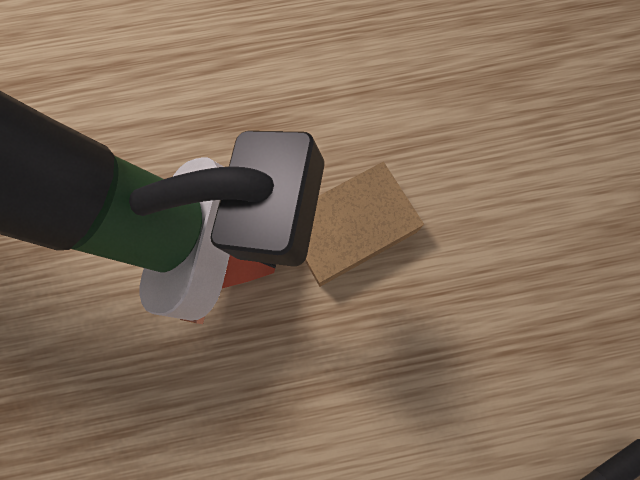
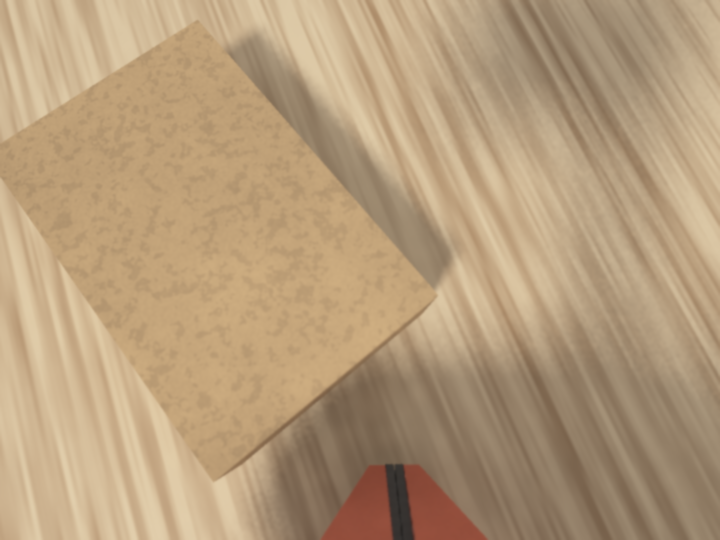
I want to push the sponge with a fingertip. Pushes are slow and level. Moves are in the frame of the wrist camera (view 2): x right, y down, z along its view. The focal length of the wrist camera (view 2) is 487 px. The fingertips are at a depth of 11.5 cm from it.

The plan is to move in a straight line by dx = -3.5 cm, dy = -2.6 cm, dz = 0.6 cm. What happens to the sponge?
It slides, and turns clockwise by about 10° (seen from above).

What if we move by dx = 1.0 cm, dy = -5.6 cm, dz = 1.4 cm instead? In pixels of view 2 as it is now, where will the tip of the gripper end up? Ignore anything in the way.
[425, 256]

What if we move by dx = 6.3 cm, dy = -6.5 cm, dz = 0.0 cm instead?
[661, 213]
